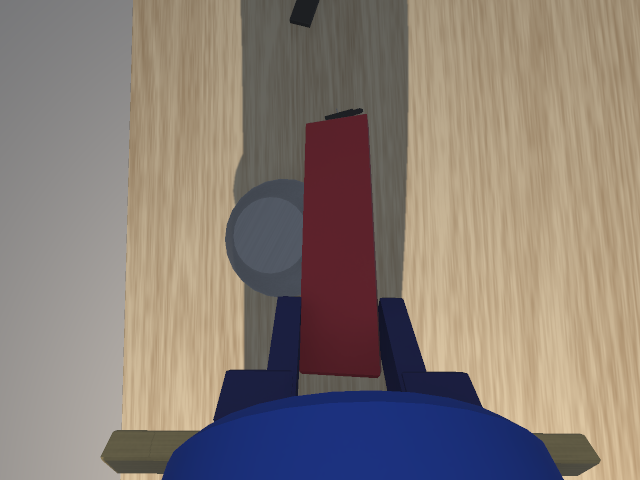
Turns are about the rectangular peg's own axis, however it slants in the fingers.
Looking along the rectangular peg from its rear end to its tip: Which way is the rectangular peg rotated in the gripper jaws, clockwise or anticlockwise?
Anticlockwise
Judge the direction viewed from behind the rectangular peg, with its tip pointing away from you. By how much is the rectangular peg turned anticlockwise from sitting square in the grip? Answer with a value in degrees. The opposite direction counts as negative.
15.4
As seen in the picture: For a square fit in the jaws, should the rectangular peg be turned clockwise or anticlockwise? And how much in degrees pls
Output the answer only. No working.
15.4° clockwise
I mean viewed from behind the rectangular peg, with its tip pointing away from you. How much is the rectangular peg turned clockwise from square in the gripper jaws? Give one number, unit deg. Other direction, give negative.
-15.4
